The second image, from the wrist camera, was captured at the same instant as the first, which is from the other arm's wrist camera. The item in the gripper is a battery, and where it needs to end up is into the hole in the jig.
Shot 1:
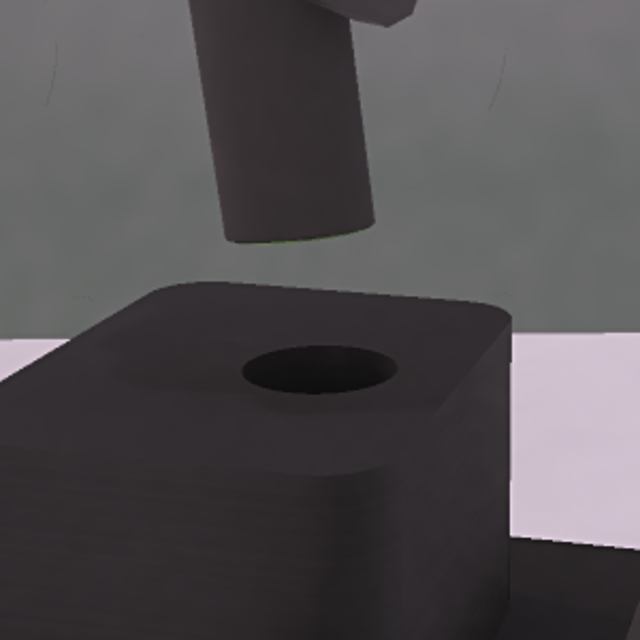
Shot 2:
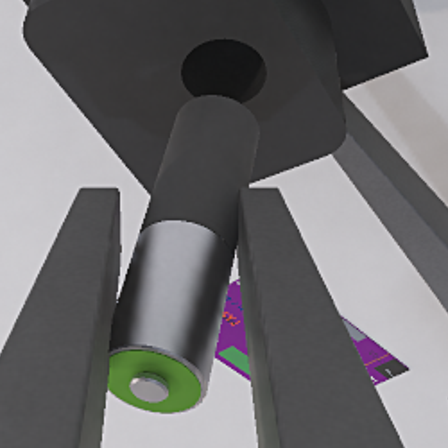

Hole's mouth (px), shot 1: [320, 368]
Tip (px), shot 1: [301, 233]
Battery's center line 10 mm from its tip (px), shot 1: [286, 126]
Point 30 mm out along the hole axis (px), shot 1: [307, 56]
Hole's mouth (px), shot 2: [223, 73]
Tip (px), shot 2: [217, 127]
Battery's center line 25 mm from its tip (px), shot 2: [189, 236]
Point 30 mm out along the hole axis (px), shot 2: [222, 193]
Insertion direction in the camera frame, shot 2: [0.05, -0.63, 0.78]
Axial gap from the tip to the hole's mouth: 13.6 mm
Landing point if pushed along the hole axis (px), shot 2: [218, 77]
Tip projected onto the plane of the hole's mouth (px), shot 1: [307, 368]
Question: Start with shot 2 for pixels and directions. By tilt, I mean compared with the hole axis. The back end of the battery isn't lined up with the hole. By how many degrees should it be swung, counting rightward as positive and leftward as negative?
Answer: +9°
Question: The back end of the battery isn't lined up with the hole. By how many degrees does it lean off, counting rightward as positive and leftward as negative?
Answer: -9°
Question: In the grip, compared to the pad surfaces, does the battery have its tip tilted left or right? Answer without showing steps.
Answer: Right
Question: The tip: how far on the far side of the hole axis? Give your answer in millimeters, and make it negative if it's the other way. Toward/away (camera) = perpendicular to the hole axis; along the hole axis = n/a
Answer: 0.9
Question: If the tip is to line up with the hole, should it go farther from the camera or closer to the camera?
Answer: Closer
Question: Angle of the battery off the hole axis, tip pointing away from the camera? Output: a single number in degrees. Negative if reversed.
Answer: 0
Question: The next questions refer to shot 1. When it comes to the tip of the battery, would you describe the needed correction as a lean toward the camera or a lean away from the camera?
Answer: Away
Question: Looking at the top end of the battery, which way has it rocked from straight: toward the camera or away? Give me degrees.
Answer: Away from the camera, 7°
